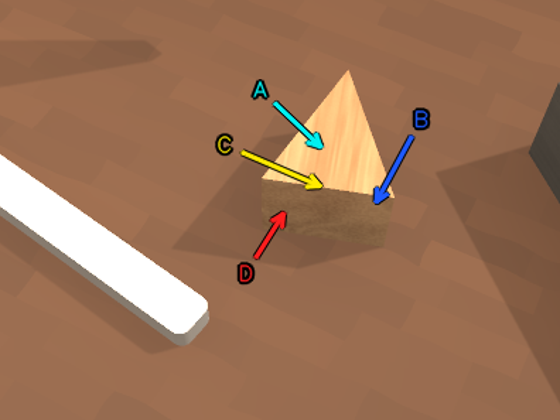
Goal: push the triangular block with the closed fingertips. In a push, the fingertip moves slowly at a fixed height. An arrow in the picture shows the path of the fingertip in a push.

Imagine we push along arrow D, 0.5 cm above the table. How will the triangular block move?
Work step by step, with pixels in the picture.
The push goes from (256, 257) to (283, 213).
In the picture, it goes mostly up.
The center of mass is at (332, 173). Projected to the push's height, it's at (330, 192).
The push's line passes left of the center of mass.
Pushing up, left of the center of mass, turns it clockwise.
Answer: It slides, and turns clockwise by about 15° (seen from above).
